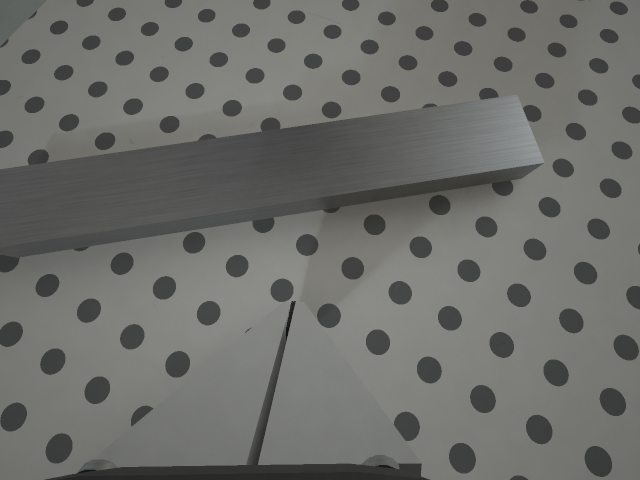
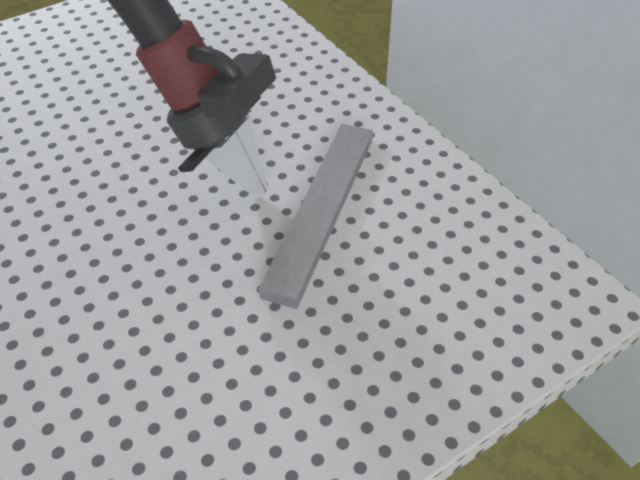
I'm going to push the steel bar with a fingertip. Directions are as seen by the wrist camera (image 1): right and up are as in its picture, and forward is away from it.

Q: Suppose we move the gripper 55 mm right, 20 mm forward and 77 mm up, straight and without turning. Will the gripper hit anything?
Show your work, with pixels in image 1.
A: Path of the gripper's tip: (294, 322) to (418, 141)
Height above the table: 7 mm to 7 mm
After 55 mm, a finger hits the steel bar at (361, 191).
Answer: Yes
